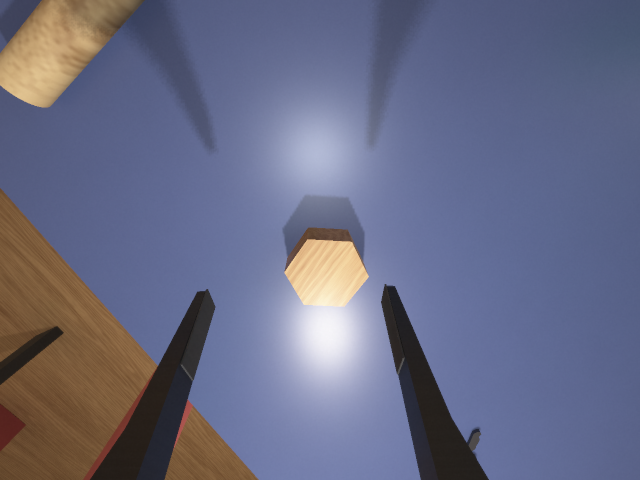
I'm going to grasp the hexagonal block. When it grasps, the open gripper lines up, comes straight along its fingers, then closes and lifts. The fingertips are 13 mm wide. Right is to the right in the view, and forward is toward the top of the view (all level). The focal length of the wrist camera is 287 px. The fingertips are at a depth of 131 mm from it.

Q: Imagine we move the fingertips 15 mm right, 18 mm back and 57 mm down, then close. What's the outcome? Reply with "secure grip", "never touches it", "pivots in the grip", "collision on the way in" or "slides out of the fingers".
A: secure grip

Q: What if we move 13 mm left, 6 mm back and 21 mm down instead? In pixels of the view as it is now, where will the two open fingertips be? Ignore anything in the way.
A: (202, 286) and (349, 282)

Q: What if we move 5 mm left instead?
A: (201, 298) and (372, 293)

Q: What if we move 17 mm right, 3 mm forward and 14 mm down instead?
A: (254, 277) and (410, 273)

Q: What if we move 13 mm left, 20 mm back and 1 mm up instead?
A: (189, 334) and (352, 330)

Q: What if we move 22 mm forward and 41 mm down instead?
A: (231, 224) and (369, 220)

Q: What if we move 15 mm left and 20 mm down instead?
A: (196, 277) and (346, 273)

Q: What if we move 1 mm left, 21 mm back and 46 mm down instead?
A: (239, 286) and (363, 283)
